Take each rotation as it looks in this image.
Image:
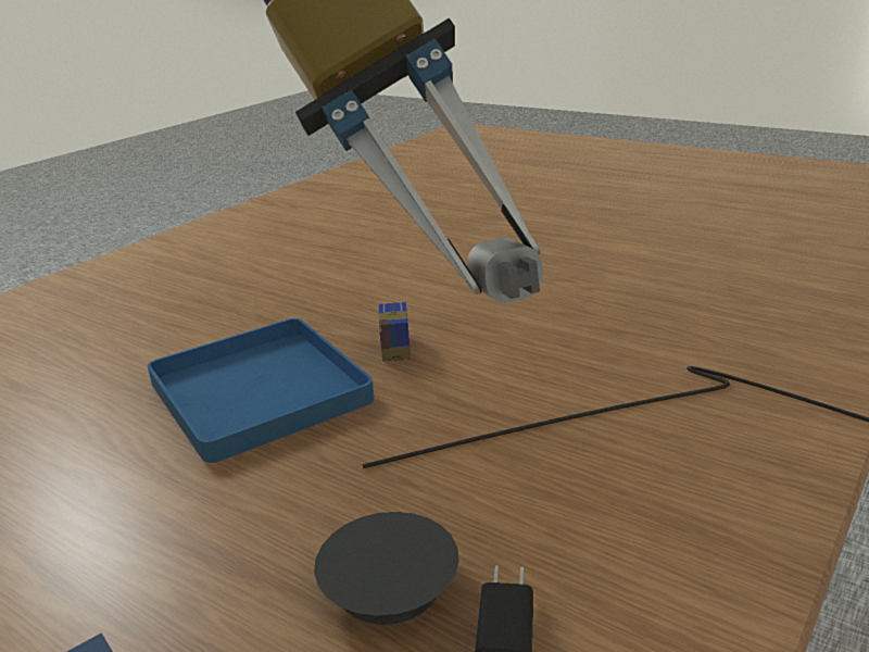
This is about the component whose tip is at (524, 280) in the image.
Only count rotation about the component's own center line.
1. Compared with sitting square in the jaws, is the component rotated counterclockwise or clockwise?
Clockwise
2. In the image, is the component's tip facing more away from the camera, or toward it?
Toward
